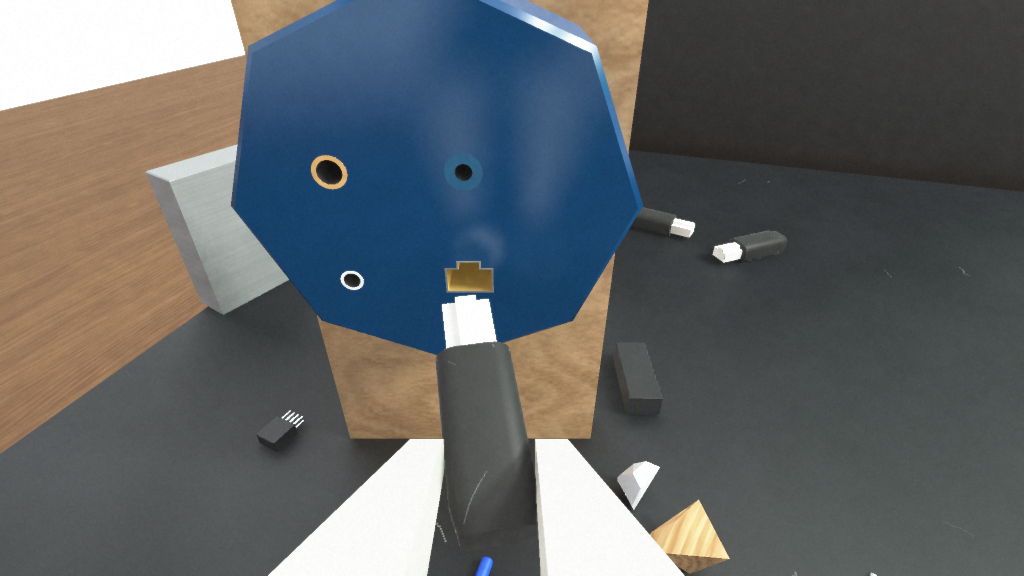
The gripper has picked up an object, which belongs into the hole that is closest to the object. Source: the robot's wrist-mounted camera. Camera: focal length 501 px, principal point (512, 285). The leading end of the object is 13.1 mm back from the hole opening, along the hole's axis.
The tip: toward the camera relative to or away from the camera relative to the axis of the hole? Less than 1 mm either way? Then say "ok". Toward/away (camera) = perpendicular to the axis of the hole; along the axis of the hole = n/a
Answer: ok
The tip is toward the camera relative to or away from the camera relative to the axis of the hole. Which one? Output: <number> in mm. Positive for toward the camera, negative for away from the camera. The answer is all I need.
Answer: 0.0
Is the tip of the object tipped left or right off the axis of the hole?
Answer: left
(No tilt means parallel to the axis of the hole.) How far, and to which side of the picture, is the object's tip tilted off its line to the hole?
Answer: 12° to the left
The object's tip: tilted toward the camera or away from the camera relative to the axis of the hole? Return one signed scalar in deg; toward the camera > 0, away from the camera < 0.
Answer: 15
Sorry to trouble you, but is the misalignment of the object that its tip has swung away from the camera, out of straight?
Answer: No
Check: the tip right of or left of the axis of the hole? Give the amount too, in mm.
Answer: 0.0 mm
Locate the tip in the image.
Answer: (465, 308)
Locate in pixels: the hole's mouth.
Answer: (469, 280)
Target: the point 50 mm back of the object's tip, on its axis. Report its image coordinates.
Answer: (495, 516)
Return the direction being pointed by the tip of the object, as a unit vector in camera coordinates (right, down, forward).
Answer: [-0.17, -0.76, 0.63]
